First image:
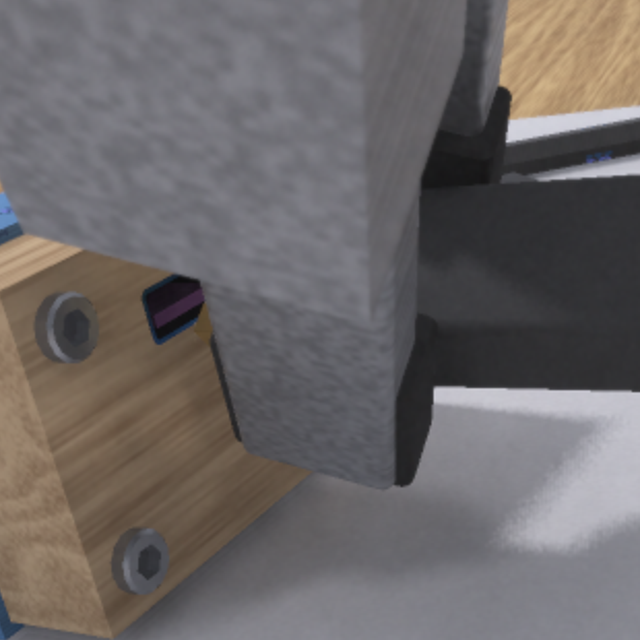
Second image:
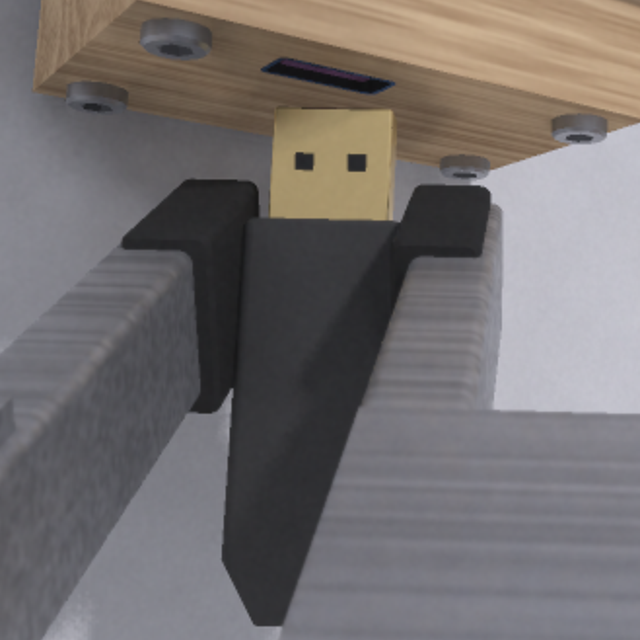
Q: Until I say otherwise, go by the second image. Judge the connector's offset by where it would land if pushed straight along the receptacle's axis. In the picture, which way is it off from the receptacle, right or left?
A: right
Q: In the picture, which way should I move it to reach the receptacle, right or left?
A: left
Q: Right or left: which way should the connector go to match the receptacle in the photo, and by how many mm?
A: Left, 1 mm
